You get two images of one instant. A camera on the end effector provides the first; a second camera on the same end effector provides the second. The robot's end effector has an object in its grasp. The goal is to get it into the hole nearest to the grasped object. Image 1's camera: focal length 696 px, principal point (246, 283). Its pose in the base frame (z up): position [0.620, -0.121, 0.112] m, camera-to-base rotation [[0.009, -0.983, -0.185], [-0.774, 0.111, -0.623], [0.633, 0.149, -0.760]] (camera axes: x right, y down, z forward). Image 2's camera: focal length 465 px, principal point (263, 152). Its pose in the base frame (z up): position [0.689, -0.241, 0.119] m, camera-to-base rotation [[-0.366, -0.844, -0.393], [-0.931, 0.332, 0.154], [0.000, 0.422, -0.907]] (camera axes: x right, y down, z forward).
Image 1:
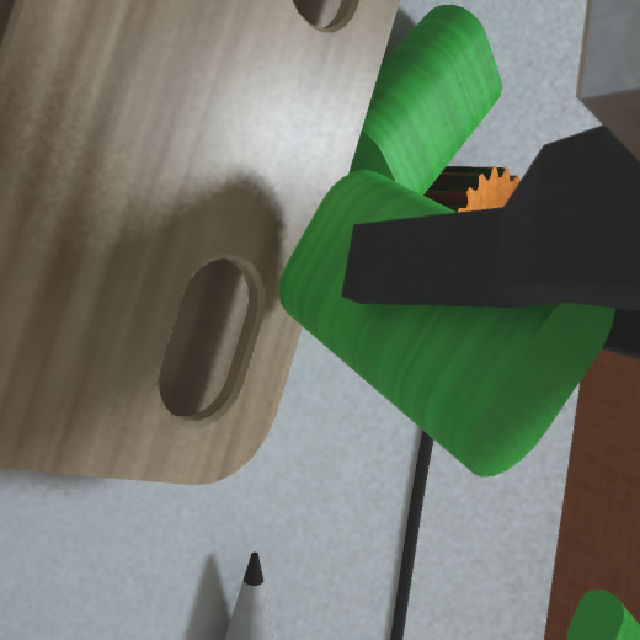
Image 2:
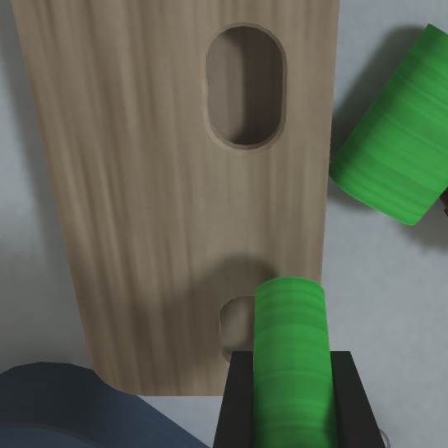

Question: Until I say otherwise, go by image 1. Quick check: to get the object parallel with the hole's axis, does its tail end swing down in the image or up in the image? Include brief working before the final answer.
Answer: Tip at (336, 247)
30 mm back along its center line: (454, 326)
If it were straight, that would be at (481, 269)
The difference has a component of 61.7 px down in the image
At about 6.6 px/mm, that's 61.7 / 6.6 = 9.3 mm
Its tail end leans asin(9.3 / 30) = 18° that way, so its tip points up in the image
=> up

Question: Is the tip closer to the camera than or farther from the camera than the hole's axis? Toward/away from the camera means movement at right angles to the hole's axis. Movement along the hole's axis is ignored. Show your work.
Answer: Image 1: tip at (336, 247), hole at (214, 341)
Image 2: tip at (289, 307), hole at (248, 336)
Let g be the gap along the axis, d the offset away from image 1's camera, and s the offset downward in image 1
s ≈ -22.1 mm
In image 1 it looks 15.3 mm out along the axis: 0.63 g + 0.77 d + 0.1 s = 15.3
In image 2 it looks 10.4 mm across the axis (right is positive): 0.99 d + 0.12 s = 10.4
Solving: g = 11.7 mm, d = 13.2 mm
=> farther

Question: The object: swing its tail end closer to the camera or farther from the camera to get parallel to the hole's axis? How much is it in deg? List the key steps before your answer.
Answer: If it were straight, the object would be seen about 47° from end-on
It's seen about 46° from end-on
Its tail end leans 47 - 46 = 1° closer to the camera, so its tip points farther from the camera
=> 1 deg farther

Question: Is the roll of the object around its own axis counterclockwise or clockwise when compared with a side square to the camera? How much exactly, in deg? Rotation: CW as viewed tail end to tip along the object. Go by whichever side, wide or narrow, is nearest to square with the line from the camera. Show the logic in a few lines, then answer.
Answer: Across its tip, its midline runs from (296, 317) to (377, 174)
Square to the camera, that would run from (290, 314) to (383, 178)
So it's rolled about 6° counterclockwise
=> 6 deg counterclockwise
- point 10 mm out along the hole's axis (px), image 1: (248, 353)
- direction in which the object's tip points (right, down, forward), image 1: [-0.50, -0.44, 0.75]
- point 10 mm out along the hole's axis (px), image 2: (247, 363)
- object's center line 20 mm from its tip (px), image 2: (291, 386)
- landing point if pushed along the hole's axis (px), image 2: (287, 277)
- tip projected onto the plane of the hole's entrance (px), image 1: (291, 240)
